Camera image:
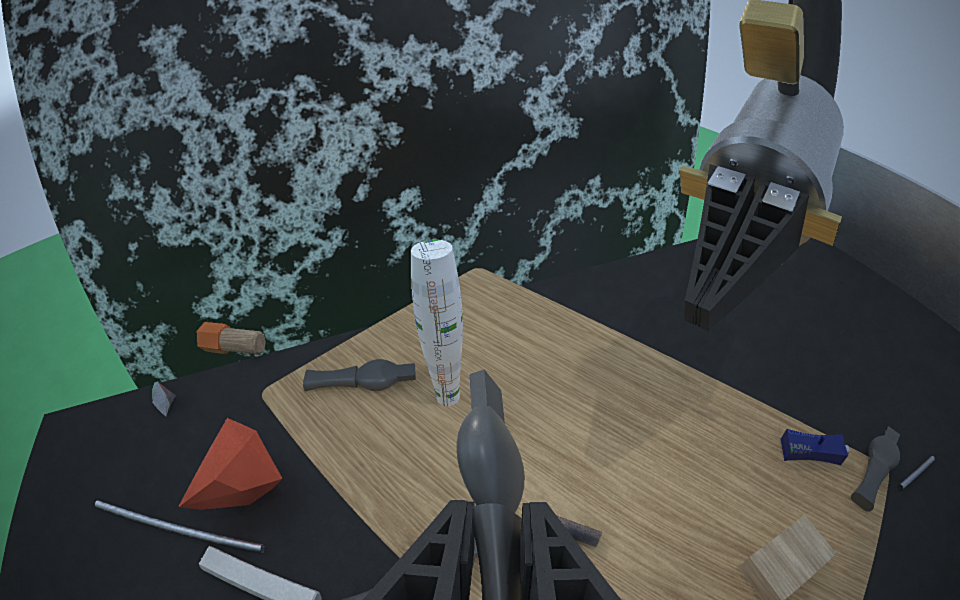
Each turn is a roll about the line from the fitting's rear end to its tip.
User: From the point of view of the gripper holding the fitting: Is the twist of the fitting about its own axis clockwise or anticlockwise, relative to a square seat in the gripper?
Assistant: anticlockwise
